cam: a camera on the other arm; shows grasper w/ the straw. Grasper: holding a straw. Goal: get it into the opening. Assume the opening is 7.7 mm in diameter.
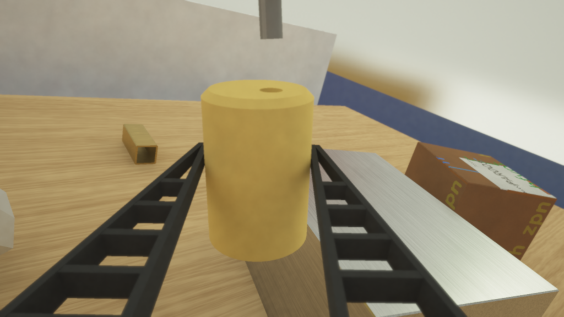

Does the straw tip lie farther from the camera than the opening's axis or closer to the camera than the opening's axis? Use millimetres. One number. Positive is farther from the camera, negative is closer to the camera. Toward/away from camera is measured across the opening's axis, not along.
-2
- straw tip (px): (271, 38)
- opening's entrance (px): (271, 90)
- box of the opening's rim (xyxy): [259, 87, 282, 92]
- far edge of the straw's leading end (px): (271, 38)
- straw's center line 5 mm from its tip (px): (270, 21)
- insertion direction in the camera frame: [-0.02, 0.93, 0.37]
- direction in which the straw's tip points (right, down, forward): [0.04, 0.94, 0.33]
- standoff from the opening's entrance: 16 mm
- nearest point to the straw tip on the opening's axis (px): (271, 38)
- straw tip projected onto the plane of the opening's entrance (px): (270, 91)
